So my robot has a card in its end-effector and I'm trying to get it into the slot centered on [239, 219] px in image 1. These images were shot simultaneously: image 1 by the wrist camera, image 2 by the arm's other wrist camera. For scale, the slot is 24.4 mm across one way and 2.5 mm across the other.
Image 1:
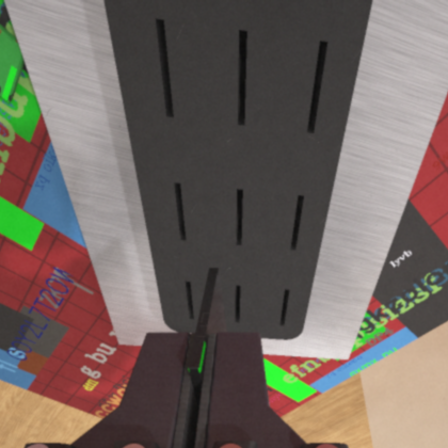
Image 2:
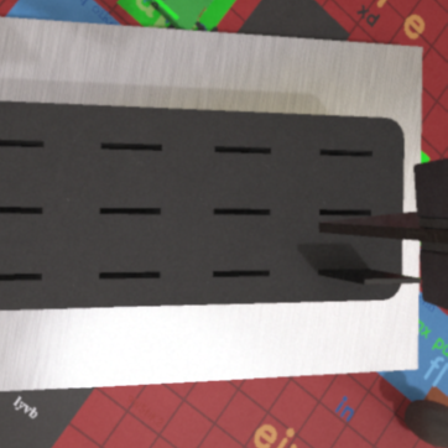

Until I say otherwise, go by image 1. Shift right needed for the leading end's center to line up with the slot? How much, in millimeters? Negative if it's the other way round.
2.5
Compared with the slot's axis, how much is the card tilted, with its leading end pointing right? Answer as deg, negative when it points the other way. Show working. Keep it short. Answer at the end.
Leading end at [219, 308]
10 mm back along its center line: [215, 334]
If it were straight, that would be at [215, 336]
The difference has a component of 0.5 px left
At about 4.23 px/mm, that's 0.5 / 4.23 = 0.1 mm
Its back end leans asin(0.1 / 10) = 1° that way, so its leading end points right
Answer: 1
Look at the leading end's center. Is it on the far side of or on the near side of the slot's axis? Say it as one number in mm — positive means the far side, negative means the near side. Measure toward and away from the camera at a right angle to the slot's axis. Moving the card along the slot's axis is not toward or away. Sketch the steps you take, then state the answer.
Image 1: leading end at [219, 308], slot at [239, 219]
Image 2: leading end at [366, 221], slot at [130, 211]
Let g be the gap along the axis, d the offset away from image 1's camera, and s the offset to the right in image 1
s ≈ -2.5 mm
In image 1 it looks 21.8 mm out along the axis: 0.48 g + 0.88 d + 0.01 s = 21.8
In image 2 it looks 47.3 mm out along the axis: 0.42 g - 0.91 d - 0.03 s = 47.3
Solving: g = 76.2 mm, d = -16.7 mm
Answer: -16.7
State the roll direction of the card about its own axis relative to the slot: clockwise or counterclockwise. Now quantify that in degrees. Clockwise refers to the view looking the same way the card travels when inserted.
counterclockwise, 6°
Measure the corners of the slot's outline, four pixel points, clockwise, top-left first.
[236, 188], [243, 189], [241, 245], [236, 245]
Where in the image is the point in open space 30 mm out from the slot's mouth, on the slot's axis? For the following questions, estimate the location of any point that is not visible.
[234, 261]
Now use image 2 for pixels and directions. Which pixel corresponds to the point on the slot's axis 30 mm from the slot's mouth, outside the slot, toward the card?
[173, 214]
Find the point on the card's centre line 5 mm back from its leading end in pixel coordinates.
[391, 222]
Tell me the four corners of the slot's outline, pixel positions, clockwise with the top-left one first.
[99, 207], [161, 208], [161, 214], [99, 214]
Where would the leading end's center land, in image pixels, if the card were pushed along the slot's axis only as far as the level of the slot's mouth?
[173, 209]
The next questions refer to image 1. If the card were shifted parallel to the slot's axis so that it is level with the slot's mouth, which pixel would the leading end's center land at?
[238, 176]
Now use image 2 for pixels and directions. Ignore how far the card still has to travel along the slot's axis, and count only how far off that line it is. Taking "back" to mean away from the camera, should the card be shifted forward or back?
forward
